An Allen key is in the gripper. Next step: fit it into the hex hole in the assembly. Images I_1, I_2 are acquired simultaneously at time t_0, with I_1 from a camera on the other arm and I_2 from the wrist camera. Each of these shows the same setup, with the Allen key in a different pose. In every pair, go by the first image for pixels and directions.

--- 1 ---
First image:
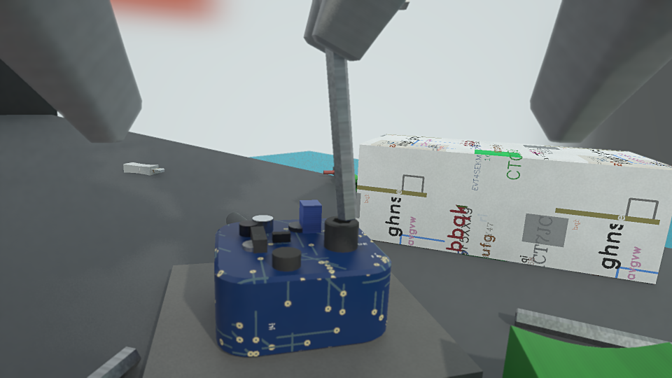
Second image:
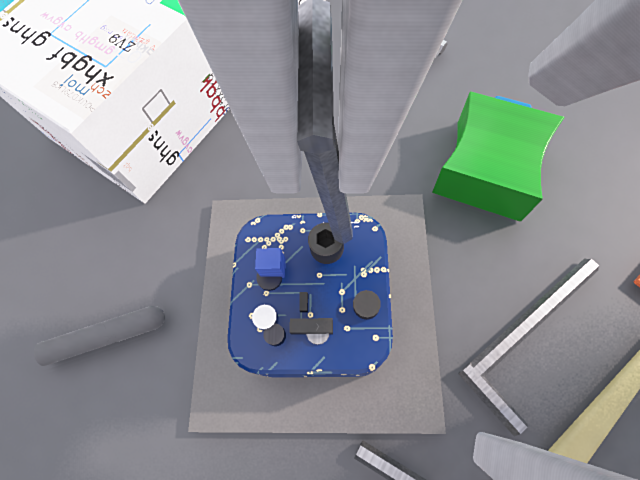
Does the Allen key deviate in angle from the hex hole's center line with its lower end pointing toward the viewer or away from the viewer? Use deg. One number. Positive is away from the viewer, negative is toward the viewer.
-1
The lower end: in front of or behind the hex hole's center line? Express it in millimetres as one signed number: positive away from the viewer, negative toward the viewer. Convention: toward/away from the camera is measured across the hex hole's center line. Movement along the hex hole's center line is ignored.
-5
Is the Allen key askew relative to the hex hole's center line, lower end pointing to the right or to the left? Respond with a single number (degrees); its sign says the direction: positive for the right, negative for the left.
7
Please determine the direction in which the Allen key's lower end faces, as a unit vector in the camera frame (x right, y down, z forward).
[0.07, 0.98, 0.20]

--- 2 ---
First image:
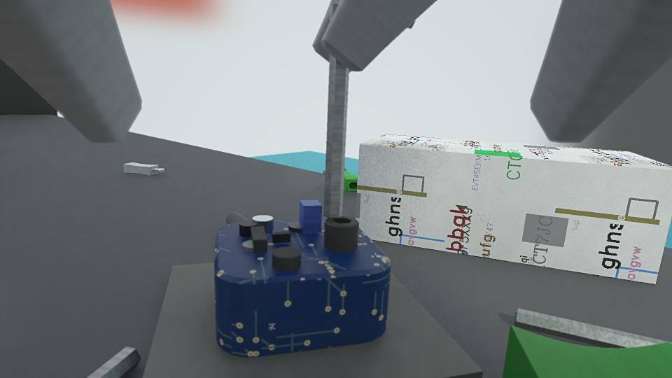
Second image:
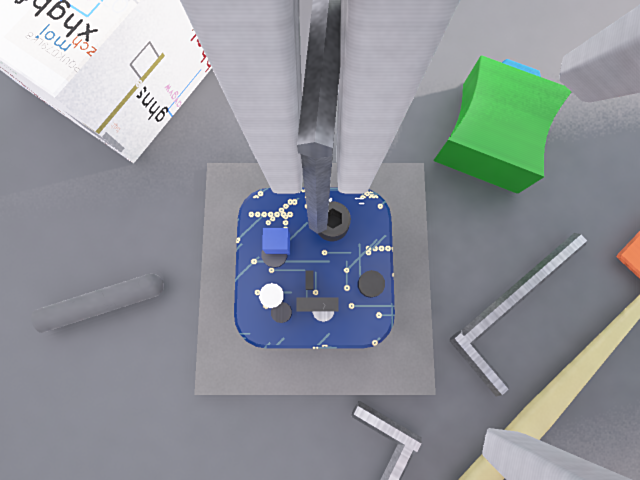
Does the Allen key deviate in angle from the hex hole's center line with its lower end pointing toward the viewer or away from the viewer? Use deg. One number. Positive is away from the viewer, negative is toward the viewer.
0
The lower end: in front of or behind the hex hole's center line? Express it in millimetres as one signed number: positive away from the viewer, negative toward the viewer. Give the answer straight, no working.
3
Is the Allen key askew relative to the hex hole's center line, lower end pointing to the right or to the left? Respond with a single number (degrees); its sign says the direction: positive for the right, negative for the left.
0
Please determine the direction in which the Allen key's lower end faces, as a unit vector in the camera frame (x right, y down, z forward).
[-0.04, 0.97, 0.23]

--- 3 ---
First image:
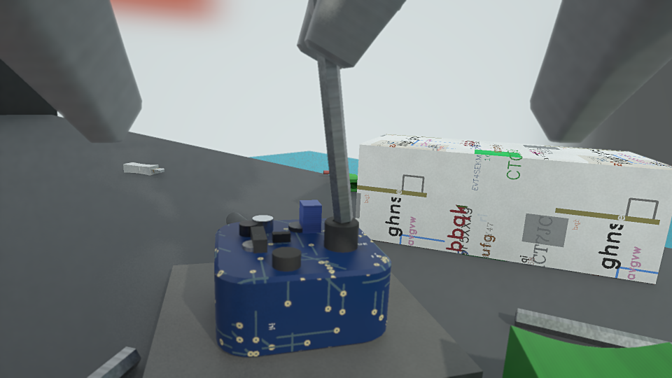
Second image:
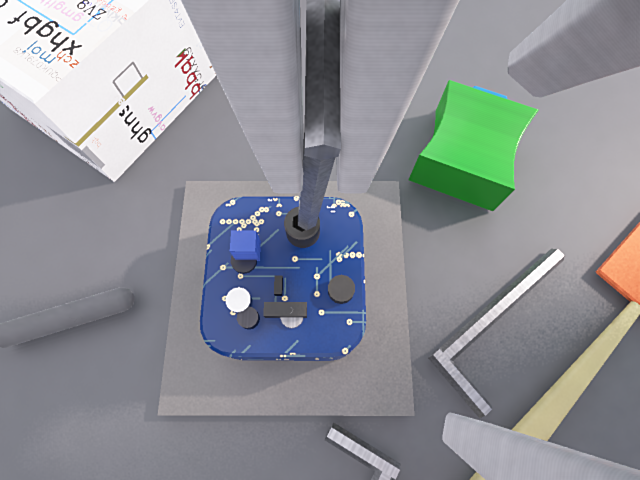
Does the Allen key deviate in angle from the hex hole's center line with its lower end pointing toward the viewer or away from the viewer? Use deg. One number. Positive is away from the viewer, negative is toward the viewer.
7
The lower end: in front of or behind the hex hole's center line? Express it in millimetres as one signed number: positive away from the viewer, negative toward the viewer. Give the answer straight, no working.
-1
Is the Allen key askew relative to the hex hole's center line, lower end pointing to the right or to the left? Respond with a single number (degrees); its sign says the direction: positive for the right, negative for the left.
8
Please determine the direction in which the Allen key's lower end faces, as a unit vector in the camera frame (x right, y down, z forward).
[0.10, 0.94, 0.33]
